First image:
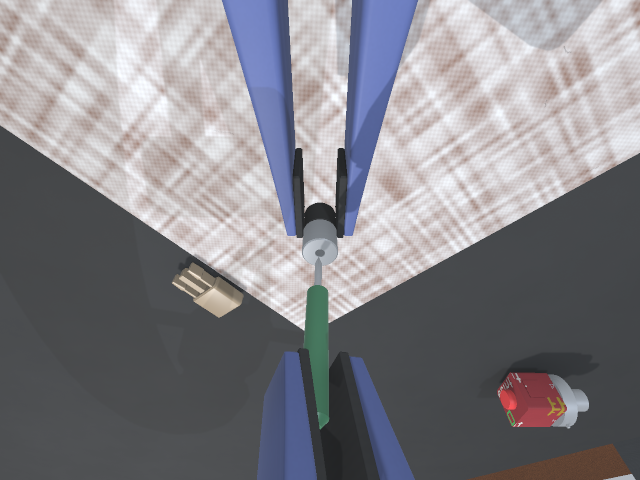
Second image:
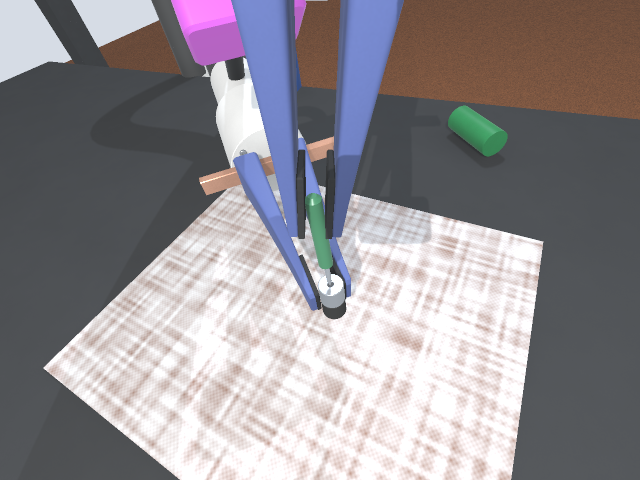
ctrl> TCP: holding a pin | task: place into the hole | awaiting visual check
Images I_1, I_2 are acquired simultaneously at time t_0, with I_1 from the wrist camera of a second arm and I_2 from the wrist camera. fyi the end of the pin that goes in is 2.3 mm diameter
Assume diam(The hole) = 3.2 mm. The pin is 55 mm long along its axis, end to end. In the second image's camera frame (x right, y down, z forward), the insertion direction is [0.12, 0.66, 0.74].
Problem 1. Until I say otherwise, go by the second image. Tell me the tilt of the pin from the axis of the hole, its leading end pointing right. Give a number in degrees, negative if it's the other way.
+1
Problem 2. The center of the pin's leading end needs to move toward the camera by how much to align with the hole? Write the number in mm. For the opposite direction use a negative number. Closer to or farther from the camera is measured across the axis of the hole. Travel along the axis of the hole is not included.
-1.1
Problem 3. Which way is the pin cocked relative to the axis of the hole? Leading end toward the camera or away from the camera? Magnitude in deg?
toward, 1 deg
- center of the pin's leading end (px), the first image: [318, 257]
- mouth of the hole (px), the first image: [320, 253]
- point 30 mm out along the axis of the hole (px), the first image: [320, 324]
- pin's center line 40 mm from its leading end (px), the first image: [315, 362]
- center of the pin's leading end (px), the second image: [330, 285]
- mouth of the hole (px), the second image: [330, 284]
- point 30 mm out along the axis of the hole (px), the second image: [323, 243]
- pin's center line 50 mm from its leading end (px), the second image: [314, 206]
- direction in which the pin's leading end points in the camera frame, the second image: [0.14, 0.67, 0.73]
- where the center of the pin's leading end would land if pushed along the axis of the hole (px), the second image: [330, 286]
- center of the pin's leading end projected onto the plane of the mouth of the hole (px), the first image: [318, 255]
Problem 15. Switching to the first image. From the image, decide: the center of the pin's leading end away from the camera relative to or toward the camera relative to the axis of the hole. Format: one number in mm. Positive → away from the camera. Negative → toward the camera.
+1.0
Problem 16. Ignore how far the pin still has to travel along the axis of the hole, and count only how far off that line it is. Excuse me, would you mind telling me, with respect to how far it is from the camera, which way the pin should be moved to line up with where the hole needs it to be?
Nearer the camera
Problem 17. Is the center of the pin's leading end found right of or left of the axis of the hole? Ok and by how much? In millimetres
left, 0.4 mm
